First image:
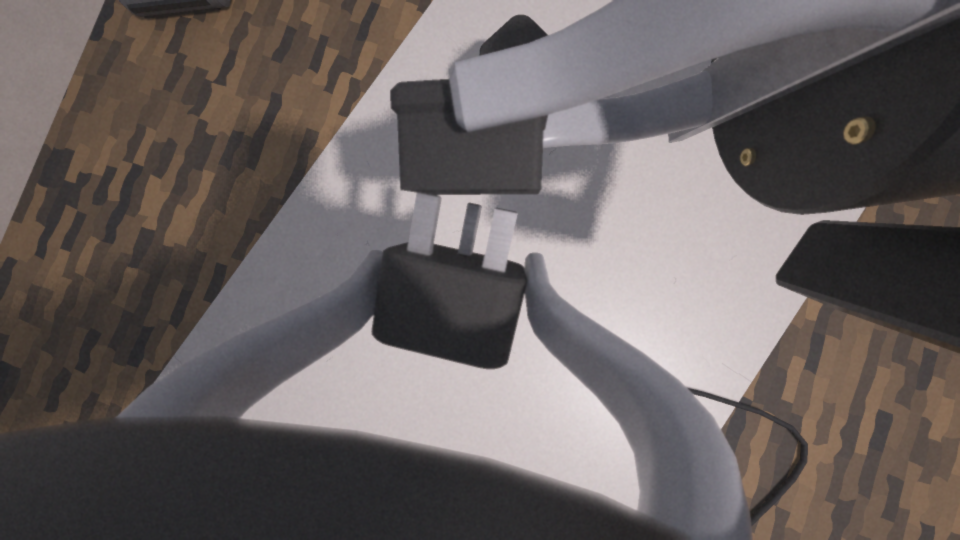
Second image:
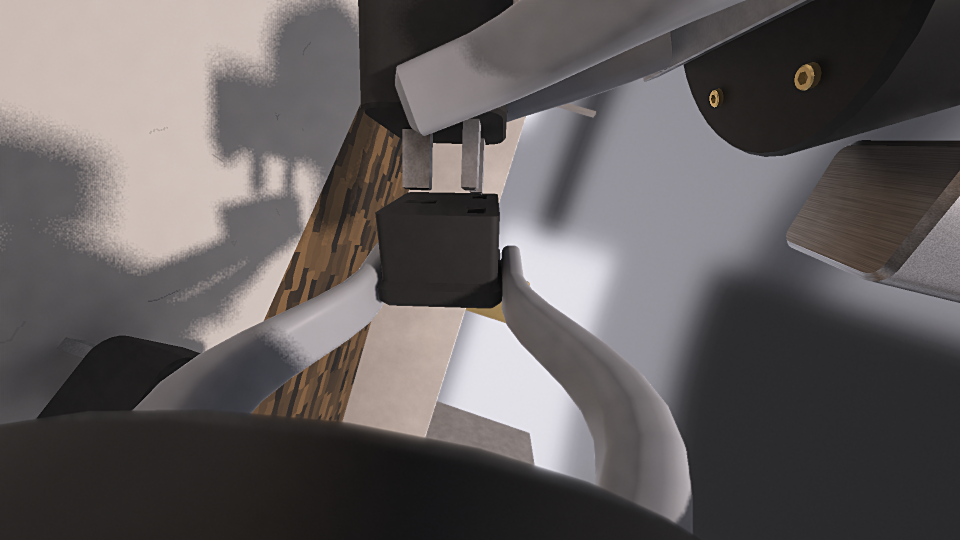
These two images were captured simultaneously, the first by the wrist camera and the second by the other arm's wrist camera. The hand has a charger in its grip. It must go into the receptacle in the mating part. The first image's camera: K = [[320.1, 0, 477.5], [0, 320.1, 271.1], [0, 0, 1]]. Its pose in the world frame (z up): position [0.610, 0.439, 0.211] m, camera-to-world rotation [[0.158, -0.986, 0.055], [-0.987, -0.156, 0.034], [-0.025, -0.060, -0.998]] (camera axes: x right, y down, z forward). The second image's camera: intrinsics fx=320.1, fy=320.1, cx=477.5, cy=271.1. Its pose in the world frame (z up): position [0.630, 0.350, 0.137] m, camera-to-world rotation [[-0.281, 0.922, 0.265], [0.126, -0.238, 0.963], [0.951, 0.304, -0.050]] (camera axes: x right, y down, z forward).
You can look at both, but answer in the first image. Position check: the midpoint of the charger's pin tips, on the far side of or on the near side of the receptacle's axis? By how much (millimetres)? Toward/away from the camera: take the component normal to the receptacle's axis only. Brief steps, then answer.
The first image: leading end at (472, 202), receptacle at (476, 192)
The second image: leading end at (442, 190), receptacle at (445, 202)
Let g be the gap along the axis, d the offset away from the first image's camera, and s the offset to the right in the first image
s ≈ -1.4 mm
In the first image it looks 3.1 mm out along the axis: 1.0 g + 0.05 d = 3.1
In the second image it looks -1.1 mm across the axis (right is positive): -0.95 d - 0.3 s = -1.1
Solving: g = 3.0 mm, d = 1.6 mm
=> 1.6 mm to the far side
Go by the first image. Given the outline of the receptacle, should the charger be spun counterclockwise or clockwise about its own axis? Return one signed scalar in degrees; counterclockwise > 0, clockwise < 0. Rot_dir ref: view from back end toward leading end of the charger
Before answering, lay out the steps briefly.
Across its leading end, its midline runs from (427, 193) to (517, 212)
Matched to the receptacle, that would run from (428, 193) to (517, 212)
So it's rolled about 2° clockwise
=> 2
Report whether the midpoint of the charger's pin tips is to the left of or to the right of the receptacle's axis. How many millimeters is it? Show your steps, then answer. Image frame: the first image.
Leading end at (472, 202), receptacle at (476, 192)
Gap along the axis ≈ 3.0 mm
Pushed straight in, it lands at (472, 192)
Its miss has a component of 4.7 px left
Scale that way ≈ 3.3 px/mm
Offset = 4.7 / 3.3 = 1.4 mm
=> 1.4 mm left
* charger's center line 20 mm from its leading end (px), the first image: (459, 265)
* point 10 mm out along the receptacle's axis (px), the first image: (476, 226)
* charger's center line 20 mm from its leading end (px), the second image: (443, 119)
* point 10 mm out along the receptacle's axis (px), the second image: (445, 167)
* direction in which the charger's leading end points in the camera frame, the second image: [-0.04, 0.98, 0.19]
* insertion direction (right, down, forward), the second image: [-0.01, 0.92, 0.38]
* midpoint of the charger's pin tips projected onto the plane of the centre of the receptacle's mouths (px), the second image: (442, 201)
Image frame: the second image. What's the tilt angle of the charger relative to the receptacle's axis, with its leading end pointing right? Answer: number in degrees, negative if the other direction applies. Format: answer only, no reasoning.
-3
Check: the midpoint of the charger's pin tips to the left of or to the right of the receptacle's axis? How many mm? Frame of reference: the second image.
1.1 mm left
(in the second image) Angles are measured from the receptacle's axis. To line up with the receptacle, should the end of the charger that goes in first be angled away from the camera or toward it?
away
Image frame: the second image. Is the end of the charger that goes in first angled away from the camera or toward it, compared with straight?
toward
